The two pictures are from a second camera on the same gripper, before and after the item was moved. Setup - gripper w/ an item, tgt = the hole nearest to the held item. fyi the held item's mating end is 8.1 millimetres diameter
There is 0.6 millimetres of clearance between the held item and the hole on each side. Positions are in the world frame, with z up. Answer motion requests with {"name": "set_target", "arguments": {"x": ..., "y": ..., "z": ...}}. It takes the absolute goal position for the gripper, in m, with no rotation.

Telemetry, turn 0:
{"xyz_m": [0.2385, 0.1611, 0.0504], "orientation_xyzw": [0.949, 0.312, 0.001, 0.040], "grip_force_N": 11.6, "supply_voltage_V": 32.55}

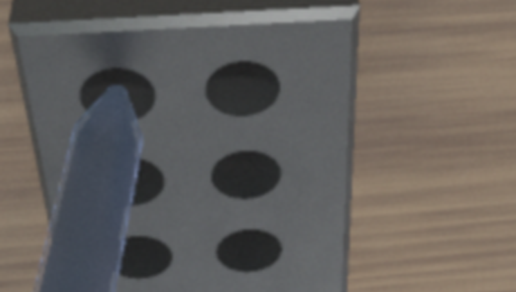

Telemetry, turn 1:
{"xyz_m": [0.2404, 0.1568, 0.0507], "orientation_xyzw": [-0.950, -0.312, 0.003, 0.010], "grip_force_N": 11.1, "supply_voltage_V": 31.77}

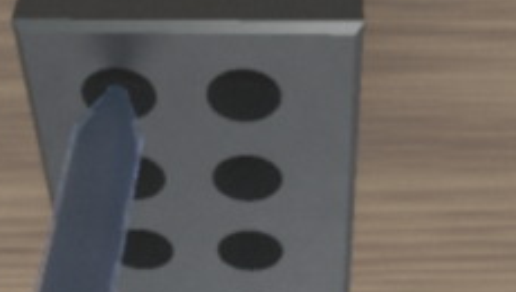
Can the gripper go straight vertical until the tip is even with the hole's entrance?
{"name": "set_target", "arguments": {"x": 0.2404, "y": 0.1568, "z": 0.0490}}
